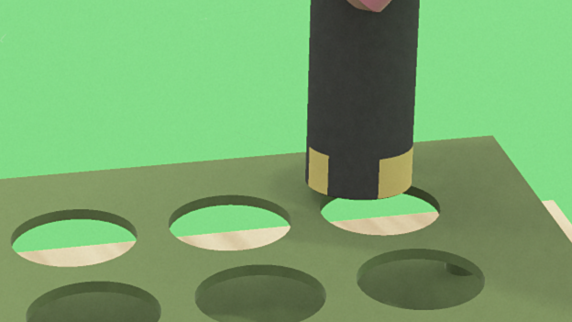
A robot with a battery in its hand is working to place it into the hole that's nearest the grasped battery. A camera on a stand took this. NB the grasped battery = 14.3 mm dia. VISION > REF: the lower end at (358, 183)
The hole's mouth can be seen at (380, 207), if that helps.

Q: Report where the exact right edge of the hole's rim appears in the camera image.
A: (440, 208)

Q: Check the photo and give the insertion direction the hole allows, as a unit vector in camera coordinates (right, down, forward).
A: [-0.03, 0.91, 0.42]

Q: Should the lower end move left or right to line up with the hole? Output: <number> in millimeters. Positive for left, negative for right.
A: -3.0

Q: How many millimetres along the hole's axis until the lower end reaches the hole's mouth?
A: 1.8 mm

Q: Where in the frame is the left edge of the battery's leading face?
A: (305, 181)

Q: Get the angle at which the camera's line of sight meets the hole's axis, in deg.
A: 64

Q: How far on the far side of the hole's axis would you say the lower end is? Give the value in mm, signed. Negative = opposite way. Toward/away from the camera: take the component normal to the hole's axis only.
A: 3.6

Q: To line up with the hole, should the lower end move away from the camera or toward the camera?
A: toward

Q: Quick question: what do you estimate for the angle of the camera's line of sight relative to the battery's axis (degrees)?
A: 69

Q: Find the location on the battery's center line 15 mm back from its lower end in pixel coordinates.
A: (362, 76)

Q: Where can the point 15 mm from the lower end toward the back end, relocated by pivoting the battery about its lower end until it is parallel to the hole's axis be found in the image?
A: (359, 80)

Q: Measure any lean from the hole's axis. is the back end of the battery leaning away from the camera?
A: yes

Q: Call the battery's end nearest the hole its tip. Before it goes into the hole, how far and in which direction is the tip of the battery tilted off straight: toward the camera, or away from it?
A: 5° toward the camera

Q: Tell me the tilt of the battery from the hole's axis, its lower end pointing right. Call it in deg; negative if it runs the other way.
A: -1
